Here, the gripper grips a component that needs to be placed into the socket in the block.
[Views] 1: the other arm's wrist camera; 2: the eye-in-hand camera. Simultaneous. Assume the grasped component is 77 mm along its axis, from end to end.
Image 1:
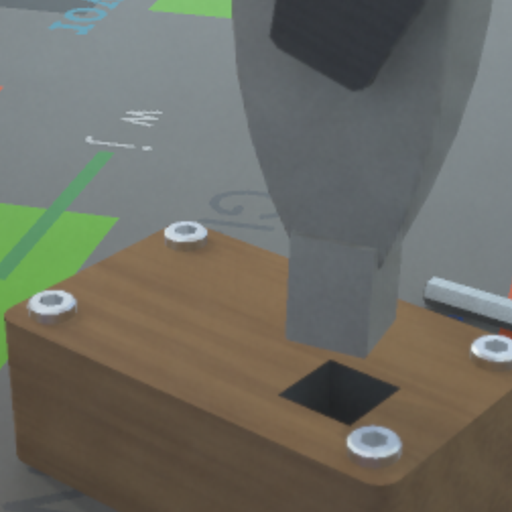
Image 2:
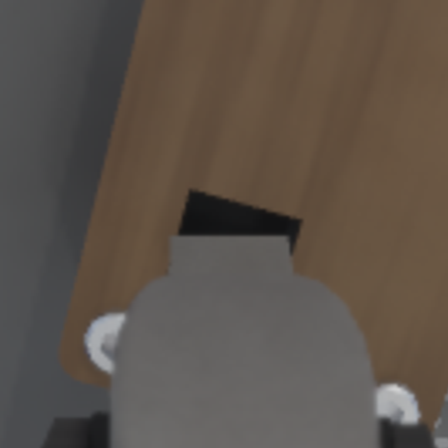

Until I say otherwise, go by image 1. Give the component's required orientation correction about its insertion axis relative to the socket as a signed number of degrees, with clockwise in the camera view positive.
15°
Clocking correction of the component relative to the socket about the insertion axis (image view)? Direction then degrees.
CW 15 deg
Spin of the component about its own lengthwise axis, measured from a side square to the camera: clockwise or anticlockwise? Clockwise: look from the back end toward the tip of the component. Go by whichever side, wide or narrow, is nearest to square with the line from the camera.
clockwise
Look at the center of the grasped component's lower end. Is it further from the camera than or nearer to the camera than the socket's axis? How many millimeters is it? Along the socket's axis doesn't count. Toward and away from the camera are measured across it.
0.1 mm nearer
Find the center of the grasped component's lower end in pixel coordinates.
(341, 331)
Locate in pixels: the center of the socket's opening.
(339, 391)
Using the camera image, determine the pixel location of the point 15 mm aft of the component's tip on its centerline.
(348, 220)
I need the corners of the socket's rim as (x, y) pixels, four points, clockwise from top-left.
(277, 395), (330, 359), (401, 388), (349, 426)
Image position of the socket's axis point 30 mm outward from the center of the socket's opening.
(347, 173)
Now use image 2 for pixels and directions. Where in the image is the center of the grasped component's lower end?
(228, 288)
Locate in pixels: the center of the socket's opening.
(231, 258)
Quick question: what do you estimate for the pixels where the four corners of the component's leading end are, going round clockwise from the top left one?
(173, 235), (284, 236), (281, 339), (174, 338)
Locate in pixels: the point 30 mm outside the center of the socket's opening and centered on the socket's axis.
(226, 379)
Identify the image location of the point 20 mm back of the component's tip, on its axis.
(233, 376)
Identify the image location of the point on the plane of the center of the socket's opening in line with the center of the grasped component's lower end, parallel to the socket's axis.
(230, 257)
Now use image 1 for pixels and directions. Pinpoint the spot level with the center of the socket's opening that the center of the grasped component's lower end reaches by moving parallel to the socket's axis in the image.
(338, 391)
